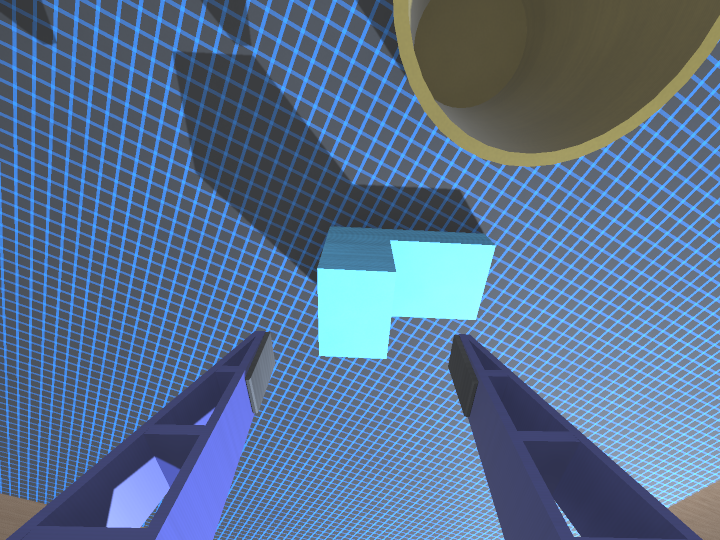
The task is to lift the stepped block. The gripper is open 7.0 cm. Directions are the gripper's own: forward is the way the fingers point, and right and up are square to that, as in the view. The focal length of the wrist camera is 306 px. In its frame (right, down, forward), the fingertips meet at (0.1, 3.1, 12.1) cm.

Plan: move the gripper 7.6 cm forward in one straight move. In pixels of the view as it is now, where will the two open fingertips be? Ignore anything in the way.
(305, 263) and (419, 265)

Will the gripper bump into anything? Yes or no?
Yes

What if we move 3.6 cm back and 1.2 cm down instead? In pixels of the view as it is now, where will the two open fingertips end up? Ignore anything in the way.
(247, 457) and (473, 461)

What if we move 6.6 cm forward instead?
(303, 270) and (422, 272)

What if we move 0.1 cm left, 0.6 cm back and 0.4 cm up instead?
(264, 351) and (453, 354)

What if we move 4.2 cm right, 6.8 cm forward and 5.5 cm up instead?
(377, 175) and (515, 176)

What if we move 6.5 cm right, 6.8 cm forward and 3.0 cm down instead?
(408, 312) and (519, 314)

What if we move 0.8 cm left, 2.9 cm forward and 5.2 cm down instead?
(283, 384) and (409, 386)

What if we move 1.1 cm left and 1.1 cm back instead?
(235, 367) and (427, 370)

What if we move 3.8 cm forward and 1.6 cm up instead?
(289, 267) and (435, 269)
